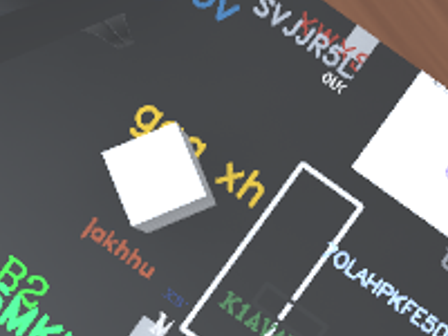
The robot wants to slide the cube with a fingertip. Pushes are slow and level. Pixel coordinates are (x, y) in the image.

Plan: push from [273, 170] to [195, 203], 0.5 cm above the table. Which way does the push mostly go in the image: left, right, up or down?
left

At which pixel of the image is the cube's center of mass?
[161, 179]

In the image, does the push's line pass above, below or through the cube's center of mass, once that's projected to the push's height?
Below it

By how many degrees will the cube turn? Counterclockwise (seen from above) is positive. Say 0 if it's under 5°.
-21
